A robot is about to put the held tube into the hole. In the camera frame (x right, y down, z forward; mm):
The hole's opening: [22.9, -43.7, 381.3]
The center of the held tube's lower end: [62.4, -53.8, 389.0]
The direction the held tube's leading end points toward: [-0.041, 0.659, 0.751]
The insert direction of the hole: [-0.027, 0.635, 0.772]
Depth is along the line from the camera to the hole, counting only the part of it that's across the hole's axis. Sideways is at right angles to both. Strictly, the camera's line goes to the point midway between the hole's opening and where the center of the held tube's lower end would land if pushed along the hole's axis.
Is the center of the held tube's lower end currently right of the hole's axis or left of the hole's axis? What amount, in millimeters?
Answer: right, 37 mm
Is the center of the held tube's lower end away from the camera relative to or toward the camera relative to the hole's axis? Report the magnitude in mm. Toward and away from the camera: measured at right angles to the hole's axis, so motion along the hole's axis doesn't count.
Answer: away, 19 mm
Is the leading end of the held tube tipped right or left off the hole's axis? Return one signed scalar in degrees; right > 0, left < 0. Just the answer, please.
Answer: -1
